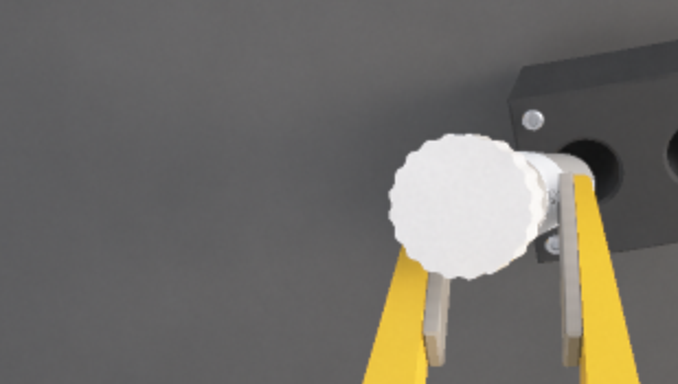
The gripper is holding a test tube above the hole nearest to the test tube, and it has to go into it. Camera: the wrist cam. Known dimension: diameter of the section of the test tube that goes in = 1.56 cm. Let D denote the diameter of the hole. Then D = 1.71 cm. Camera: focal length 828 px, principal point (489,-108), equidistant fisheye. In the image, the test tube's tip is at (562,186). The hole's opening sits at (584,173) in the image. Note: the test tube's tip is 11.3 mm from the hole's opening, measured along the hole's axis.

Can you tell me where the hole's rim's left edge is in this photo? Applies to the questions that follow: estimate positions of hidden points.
(550,170)
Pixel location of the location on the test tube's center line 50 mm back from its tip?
(518,195)
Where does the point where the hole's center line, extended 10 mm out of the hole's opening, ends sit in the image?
(584,187)
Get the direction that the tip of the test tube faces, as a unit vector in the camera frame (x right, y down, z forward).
[0.23, 0.31, 0.92]
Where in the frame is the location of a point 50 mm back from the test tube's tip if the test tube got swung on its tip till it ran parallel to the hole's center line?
(548,282)
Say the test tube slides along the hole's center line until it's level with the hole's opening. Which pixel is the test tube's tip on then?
(564,171)
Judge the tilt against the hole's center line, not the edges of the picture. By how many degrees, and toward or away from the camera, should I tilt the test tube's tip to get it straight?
17.8 degrees, toward the camera.
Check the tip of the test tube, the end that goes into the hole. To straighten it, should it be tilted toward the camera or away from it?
Toward the camera
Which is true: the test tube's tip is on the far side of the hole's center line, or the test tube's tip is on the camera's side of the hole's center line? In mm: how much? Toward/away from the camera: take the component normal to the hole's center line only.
Camera's side, 0.2 mm
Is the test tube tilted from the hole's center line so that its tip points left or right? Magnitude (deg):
Right, 7.7 deg
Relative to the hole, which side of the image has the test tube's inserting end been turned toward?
Right
